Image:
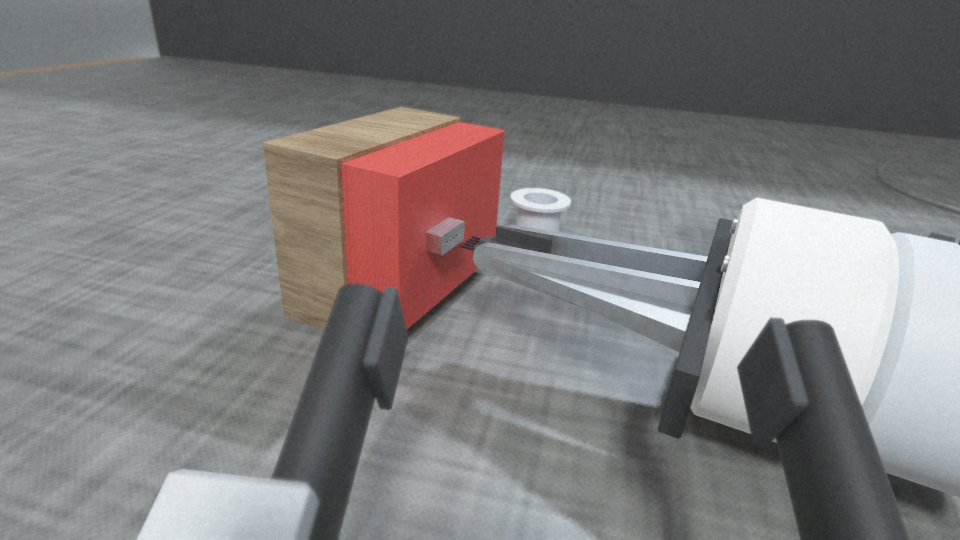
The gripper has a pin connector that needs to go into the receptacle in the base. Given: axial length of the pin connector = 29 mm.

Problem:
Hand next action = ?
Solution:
It's lined up and straight, so push it straight in.
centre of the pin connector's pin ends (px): (466,241)
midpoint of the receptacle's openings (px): (453,237)
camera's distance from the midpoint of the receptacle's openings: 22.2 cm
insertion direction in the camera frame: [-0.89, -0.26, 0.37]
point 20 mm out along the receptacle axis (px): (497,249)
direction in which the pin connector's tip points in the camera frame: [-0.89, -0.26, 0.37]
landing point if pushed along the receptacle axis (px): (453,237)
